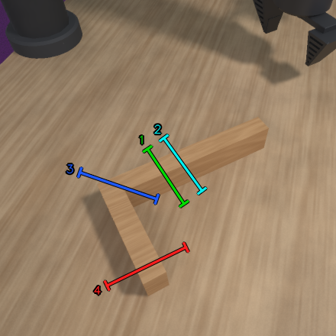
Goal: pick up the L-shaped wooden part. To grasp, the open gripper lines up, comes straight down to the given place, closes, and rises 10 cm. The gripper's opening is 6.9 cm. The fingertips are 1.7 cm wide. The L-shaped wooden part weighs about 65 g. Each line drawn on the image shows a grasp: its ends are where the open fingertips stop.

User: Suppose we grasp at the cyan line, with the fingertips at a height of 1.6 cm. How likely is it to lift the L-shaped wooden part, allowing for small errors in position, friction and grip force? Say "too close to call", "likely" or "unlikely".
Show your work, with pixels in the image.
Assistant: Open fingertips: (163, 138) and (202, 190)
Way in: clear.
The fingers overlap it by 1.2 cm from their tips.
Width at the pads: 1.6 cm
Once gripped, the pads press on it head-on.
Weight: about 65 g
Center of mass: (173, 186), 2.2 cm horizontally from the middle of where it's gripped
The pads can hold that.
Answer: likely
